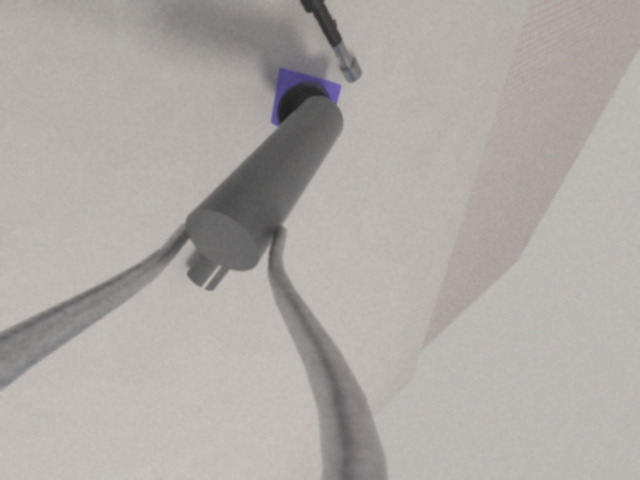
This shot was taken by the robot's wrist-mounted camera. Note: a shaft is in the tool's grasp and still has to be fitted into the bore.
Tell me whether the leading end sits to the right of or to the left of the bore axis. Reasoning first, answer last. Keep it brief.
Leading end at (320, 121), bore at (304, 115)
Gap along the axis ≈ 14.9 mm
Pushed straight in, it lands at (321, 117)
Its miss has a component of 16.7 px to the right
Scale that way ≈ 1.52 px/mm
Offset = 16.7 / 1.52 = 11.0 mm
Answer: right
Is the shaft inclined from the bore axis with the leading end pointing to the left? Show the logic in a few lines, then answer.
Leading end at (320, 121)
50 mm back along its center line: (289, 159)
If it were straight, that would be at (317, 137)
The difference has a component of 29.0 px to the left
At about 2.04 px/mm, that's 29.0 / 2.04 = 14.2 mm
Its rear end leans asin(14.2 / 50) = 16° that way, so its leading end points to the right
Answer: no
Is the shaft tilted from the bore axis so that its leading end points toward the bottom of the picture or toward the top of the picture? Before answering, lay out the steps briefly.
Leading end at (320, 121)
50 mm back along its center line: (289, 159)
If it were straight, that would be at (317, 137)
The difference has a component of 23.5 px toward the bottom of the picture
At about 2.09 px/mm, that's 23.5 / 2.09 = 11.2 mm
Its rear end leans asin(11.2 / 50) = 13° that way, so its leading end points toward the top of the picture
Answer: up
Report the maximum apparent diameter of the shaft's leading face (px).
50
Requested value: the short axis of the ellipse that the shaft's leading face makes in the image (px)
43
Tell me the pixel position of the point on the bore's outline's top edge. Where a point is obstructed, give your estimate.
(303, 86)
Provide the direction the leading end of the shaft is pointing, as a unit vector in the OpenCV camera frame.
[0.31, -0.66, 0.68]
